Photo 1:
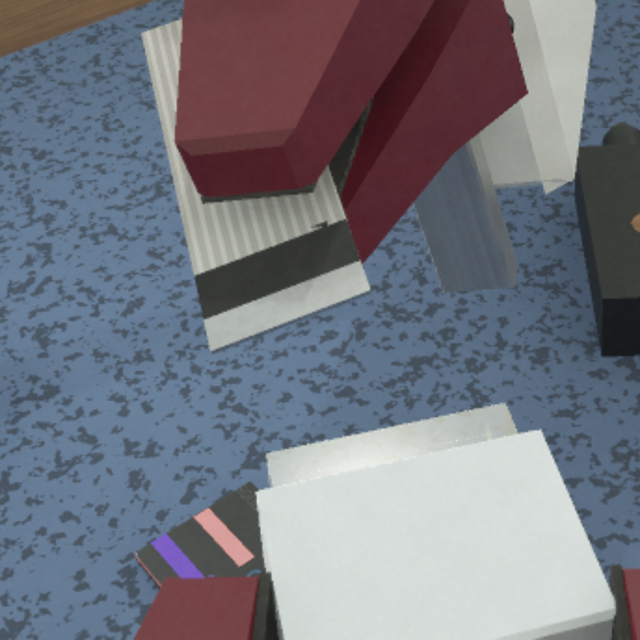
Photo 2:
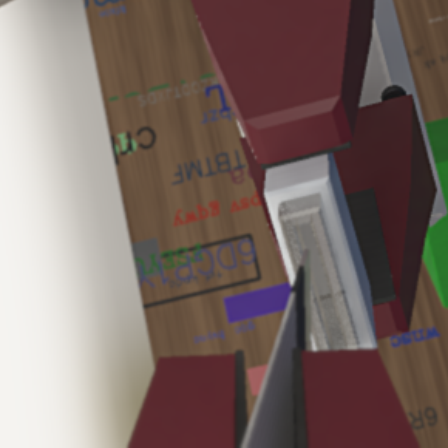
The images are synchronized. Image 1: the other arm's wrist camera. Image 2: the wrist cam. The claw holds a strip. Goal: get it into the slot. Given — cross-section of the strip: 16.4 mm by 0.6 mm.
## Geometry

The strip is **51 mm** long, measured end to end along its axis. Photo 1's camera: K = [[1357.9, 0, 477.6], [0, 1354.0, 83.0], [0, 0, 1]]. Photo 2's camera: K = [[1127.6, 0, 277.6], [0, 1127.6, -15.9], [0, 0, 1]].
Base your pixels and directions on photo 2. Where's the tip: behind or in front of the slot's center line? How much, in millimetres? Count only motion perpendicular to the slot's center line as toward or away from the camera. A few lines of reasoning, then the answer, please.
Photo 2: tip at x=308, y=321, slot at x=322, y=292
Photo 1: tip at x=291, y=322, slot at x=388, y=445
Let g be the gap along the axis, d the offset away from photo 2's camera, and s the offset to the right in photo 2
s ≈ -1.6 mm
In photo 2 it looks 3.0 mm out along the axis: 0.44 g + 0.9 d + 0.01 s = 3.0
In photo 1 it looks 14.0 mm out along the axis: 0.76 g + 0.05 d - 0.65 s = 14.0
Solving: g = 17.4 mm, d = -5.2 mm
=> 5.2 mm in front

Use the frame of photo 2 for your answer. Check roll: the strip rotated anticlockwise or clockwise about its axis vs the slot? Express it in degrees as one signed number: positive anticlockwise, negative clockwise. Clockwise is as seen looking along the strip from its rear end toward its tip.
-14

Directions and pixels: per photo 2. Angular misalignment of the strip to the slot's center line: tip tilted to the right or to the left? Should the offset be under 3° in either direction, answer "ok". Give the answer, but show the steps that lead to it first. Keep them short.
Tip at x=308, y=321
20 mm back along its center line: x=279, y=429
If it were straight, that would be at x=308, y=430
The difference has a component of 29.8 px to the left
At about 11.28 px/mm, that's 29.8 / 11.28 = 2.6 mm
Its rear end leans asin(2.6 / 20) = 7° that way, so its tip points to the right
=> Right
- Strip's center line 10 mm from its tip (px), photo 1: x=271, y=248
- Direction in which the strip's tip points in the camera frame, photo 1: [0.31, 0.63, -0.72]
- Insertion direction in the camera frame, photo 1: [0.28, 0.53, -0.80]
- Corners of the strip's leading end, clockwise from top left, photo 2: x=304, y=250, x=309, y=250, x=312, y=391, x=307, y=390
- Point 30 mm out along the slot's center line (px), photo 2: x=326, y=434
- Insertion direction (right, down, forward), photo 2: [0.03, -0.19, 0.98]
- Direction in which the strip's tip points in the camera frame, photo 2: [0.16, -0.19, 0.97]
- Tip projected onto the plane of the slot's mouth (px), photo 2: x=308, y=251
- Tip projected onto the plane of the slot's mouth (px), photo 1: x=326, y=457

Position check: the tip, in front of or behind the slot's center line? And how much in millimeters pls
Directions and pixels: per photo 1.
1.0 mm in front
